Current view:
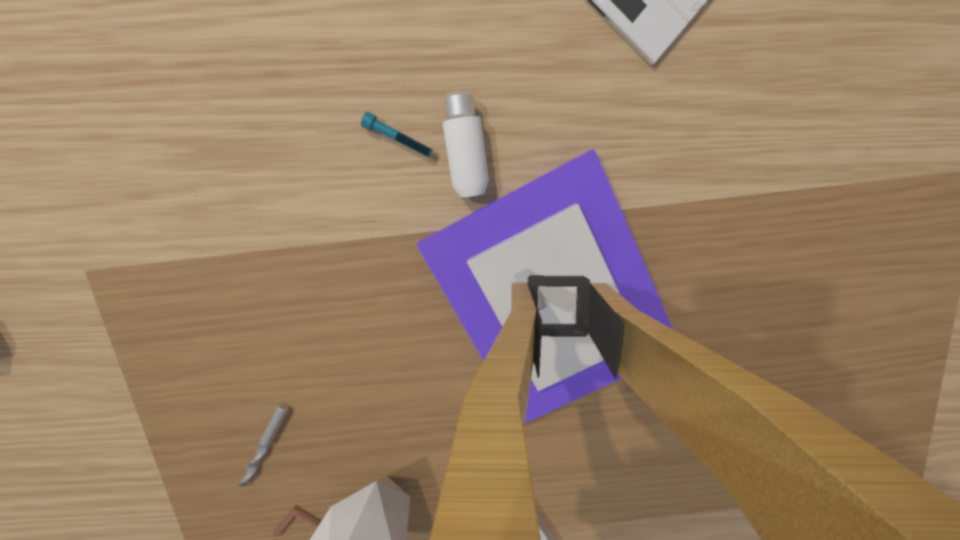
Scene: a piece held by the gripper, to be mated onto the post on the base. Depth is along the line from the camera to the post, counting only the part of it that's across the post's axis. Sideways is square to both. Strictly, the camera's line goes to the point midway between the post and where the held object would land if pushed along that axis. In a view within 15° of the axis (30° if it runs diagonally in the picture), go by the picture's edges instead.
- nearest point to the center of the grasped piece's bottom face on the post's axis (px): (542, 318)
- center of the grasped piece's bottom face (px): (555, 303)
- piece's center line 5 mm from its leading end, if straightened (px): (558, 307)
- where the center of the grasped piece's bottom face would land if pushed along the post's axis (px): (547, 289)
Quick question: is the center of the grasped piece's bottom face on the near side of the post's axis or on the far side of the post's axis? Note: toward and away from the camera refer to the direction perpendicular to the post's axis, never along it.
near side
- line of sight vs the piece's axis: 17 degrees
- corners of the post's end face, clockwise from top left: (522, 299), (539, 291), (547, 306), (531, 315)
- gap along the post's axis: 19.7 mm
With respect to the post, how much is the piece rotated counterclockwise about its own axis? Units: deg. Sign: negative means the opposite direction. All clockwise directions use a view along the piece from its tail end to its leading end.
-28
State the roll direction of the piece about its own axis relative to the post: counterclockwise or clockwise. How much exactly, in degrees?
clockwise, 28 degrees
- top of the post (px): (535, 303)
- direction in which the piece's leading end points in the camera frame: [0.01, -0.14, 0.99]
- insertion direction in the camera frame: [-0.02, -0.24, 0.97]
